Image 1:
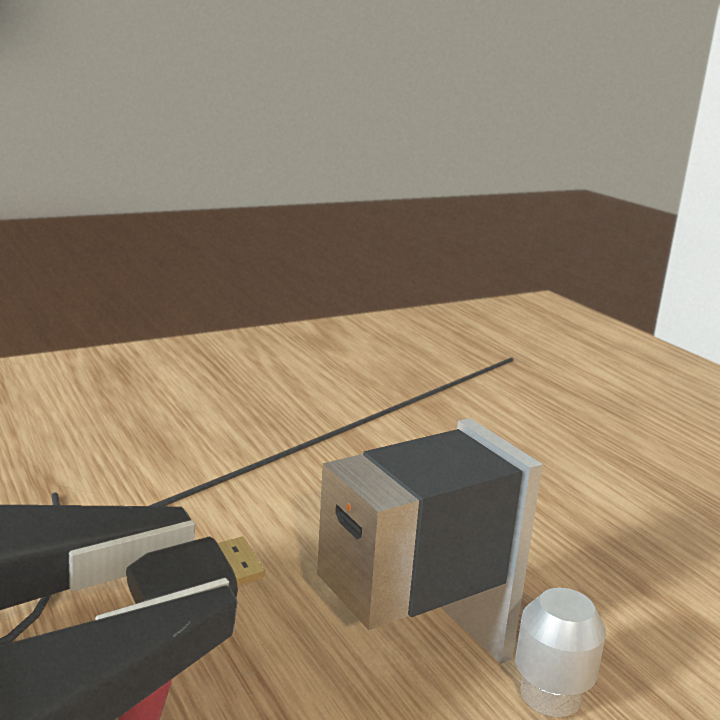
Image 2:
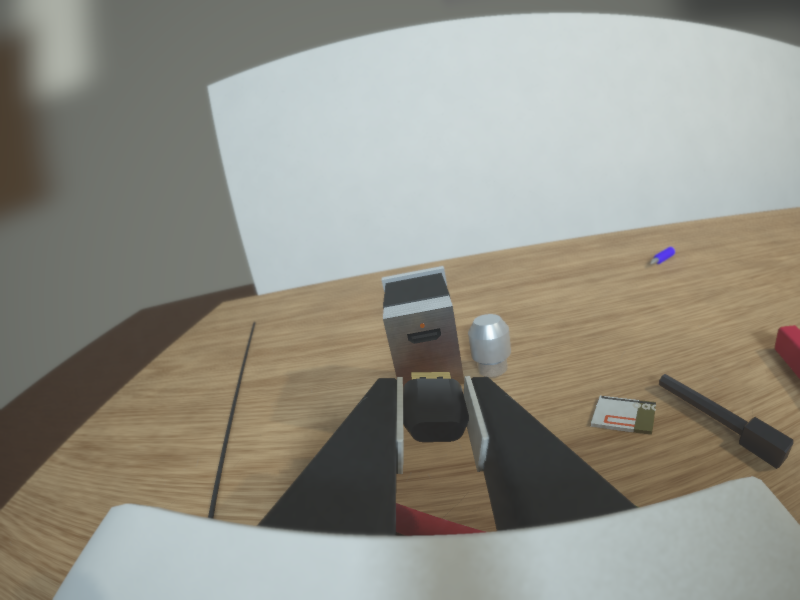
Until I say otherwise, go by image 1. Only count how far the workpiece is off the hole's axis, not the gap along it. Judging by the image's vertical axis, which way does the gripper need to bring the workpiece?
Up
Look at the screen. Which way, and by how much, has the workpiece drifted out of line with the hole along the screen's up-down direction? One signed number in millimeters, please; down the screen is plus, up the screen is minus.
+2.3 mm
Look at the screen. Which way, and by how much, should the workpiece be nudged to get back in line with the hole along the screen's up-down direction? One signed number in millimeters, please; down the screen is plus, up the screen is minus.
-2.3 mm
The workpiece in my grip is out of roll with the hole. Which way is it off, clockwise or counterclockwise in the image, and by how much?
Clockwise, by 11°.
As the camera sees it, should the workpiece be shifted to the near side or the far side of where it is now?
the near side
